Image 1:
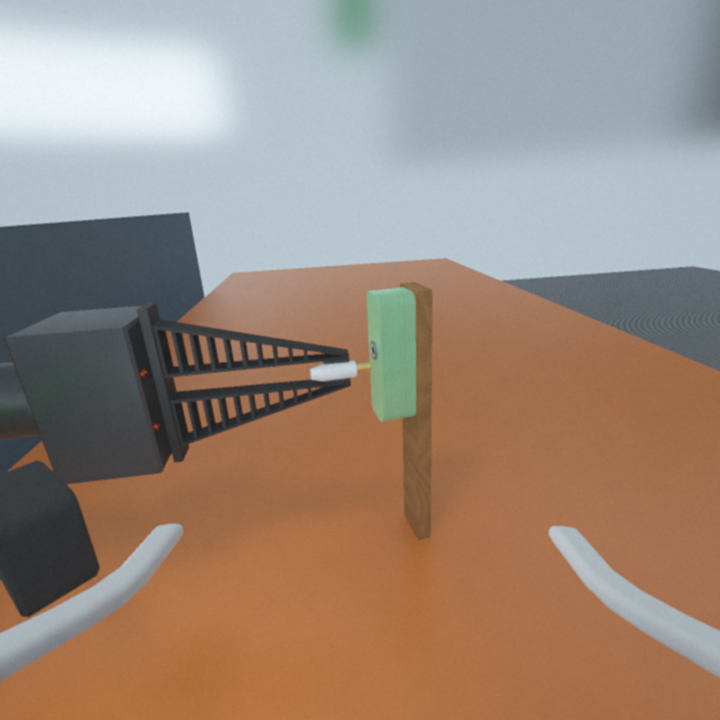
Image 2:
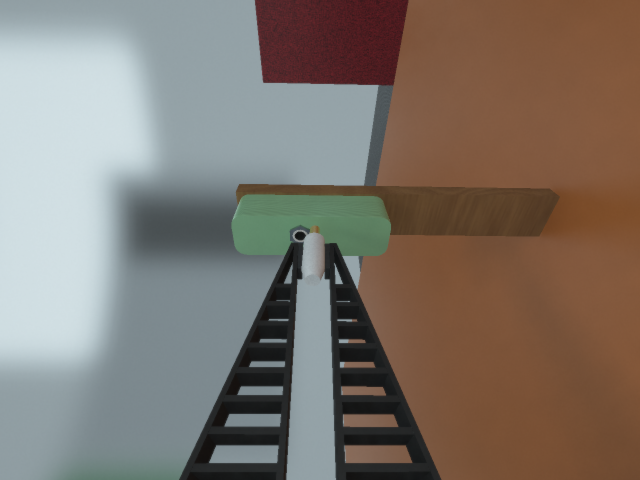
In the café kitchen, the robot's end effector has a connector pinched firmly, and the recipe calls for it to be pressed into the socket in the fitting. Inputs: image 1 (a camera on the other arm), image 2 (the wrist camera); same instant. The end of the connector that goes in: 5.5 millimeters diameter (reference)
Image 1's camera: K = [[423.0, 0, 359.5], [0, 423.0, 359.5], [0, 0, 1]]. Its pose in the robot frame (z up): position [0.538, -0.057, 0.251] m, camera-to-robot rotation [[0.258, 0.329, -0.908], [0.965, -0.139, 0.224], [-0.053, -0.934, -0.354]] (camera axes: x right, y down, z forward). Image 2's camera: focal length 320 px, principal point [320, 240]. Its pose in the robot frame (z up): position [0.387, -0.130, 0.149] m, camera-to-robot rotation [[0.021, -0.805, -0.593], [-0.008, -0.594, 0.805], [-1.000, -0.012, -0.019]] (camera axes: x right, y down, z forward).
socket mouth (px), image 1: [373, 350]
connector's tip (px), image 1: [371, 366]
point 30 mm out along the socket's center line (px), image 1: [328, 356]
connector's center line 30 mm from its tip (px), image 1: [325, 372]
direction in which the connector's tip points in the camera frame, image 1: [0.97, -0.12, 0.23]
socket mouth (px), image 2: [300, 236]
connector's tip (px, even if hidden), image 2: [315, 228]
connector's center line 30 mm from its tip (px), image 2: [313, 265]
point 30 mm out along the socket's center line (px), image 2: [297, 272]
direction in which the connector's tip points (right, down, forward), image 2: [0.02, -0.59, 0.81]
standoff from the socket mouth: 4 mm
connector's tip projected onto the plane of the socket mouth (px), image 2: [315, 224]
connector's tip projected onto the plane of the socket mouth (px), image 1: [377, 365]
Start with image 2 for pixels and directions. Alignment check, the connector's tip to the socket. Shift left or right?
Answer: left
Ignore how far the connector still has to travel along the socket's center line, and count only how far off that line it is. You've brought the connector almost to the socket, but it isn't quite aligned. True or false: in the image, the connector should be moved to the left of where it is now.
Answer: True
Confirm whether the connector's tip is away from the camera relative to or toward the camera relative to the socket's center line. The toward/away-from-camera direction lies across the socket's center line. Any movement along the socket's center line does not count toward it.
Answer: toward
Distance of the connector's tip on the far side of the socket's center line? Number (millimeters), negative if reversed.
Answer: -8
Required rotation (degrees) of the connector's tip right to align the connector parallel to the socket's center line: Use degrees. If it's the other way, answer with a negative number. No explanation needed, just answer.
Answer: -1
